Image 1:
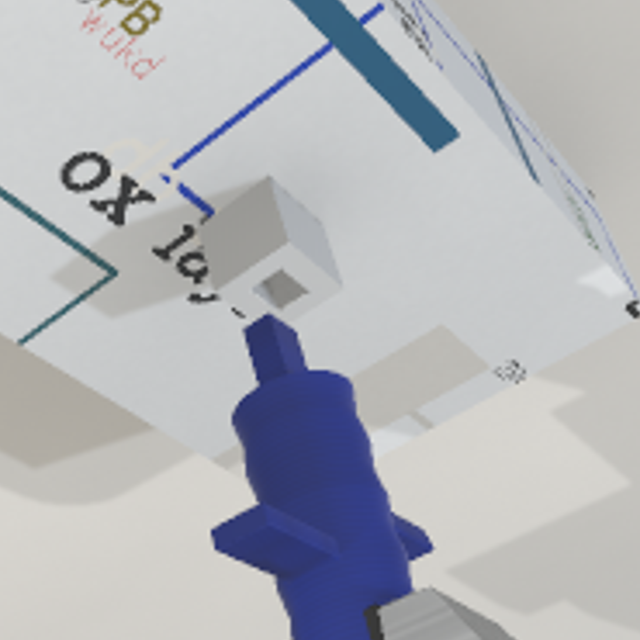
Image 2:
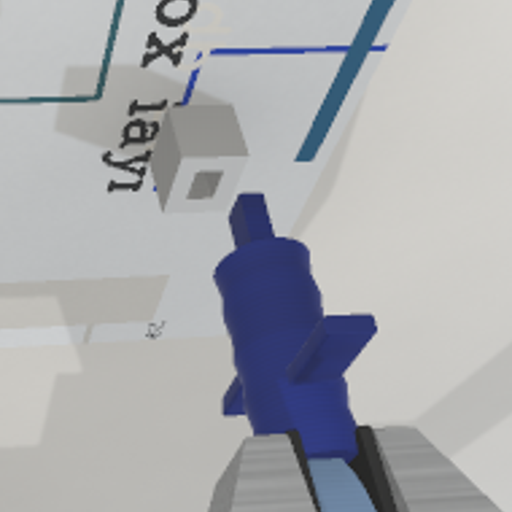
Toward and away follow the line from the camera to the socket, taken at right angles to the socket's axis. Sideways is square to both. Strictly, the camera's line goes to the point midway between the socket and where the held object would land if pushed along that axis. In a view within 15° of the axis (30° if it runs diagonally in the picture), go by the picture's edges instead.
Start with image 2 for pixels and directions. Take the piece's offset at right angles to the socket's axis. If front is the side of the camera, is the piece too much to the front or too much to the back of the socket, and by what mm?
Too much to the front, 5 mm.

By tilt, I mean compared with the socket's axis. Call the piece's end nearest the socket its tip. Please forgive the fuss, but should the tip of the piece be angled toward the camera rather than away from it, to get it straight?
No

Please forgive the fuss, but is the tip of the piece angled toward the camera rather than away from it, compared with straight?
Yes

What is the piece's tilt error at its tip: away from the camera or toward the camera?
The tip is off by 2.2° toward the camera.

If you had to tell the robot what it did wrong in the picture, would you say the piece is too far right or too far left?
I'd say it's too far right.

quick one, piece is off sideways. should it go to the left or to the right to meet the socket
to the left

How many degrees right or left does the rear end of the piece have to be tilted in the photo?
2.3° right.
